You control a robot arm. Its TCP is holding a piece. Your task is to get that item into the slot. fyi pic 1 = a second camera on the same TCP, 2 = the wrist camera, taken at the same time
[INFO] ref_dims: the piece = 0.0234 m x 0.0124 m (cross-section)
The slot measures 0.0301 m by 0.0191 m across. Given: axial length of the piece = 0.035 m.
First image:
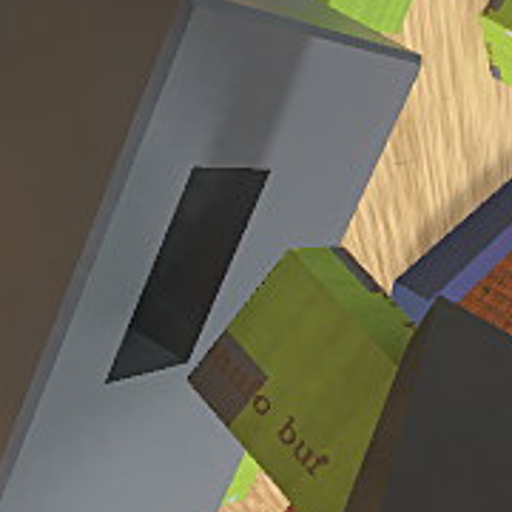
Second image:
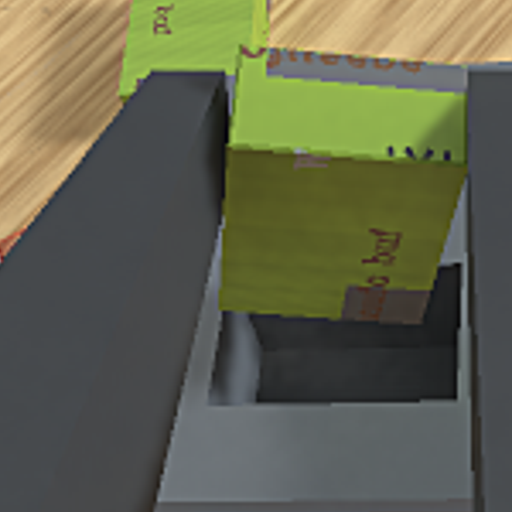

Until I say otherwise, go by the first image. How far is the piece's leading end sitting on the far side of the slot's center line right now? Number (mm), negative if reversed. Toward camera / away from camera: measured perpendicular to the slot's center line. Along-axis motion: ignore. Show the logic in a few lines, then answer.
The first image: leading end at (263, 310), slot at (190, 273)
The second image: leading end at (322, 271), slot at (337, 332)
Let g be the gap along the axis, d the offset away from the first image's camera, and s the offset downward in the first image
s ≈ -0.9 mm
In the first image it looks 10.2 mm out along the axis: 0.9 g + 0.44 d = 10.2
In the second image it looks 0.6 mm across the axis (right is positive): 0.66 d + 0.75 s = 0.6
Solving: g = 10.4 mm, d = 1.9 mm
Answer: +1.9
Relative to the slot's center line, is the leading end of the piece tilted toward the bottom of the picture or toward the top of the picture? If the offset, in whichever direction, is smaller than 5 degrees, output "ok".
up
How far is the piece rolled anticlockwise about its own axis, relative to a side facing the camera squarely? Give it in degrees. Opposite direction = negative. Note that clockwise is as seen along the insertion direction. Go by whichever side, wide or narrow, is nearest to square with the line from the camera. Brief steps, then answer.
Across its leading end, its midline runs from (214, 372) to (316, 245)
Square to the camera, that would run from (193, 370) to (333, 251)
So it's rolled about 29° anticlockwise
Answer: +29
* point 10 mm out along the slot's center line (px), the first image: (252, 311)
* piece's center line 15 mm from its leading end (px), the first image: (338, 395)
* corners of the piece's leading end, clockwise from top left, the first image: (288, 246), (341, 243), (242, 366), (184, 378)
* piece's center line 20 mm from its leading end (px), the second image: (338, 182)
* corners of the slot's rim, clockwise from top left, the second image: (229, 270), (462, 263), (456, 401), (206, 406)
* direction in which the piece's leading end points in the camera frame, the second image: [-0.15, 0.61, 0.78]
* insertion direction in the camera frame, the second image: [0.12, 0.68, 0.72]
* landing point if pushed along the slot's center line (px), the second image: (338, 318)
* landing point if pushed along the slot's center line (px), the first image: (199, 271)
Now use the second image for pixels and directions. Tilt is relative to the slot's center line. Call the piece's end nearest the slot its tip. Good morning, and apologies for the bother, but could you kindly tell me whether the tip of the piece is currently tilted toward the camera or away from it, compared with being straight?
Away
